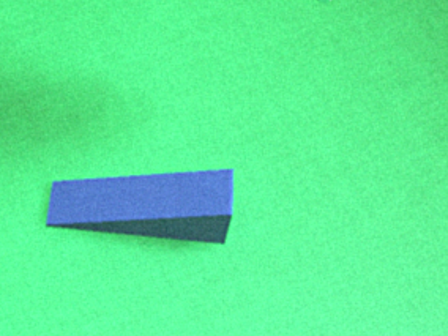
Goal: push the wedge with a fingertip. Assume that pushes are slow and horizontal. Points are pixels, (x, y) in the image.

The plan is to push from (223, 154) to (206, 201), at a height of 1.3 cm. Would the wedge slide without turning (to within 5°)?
No
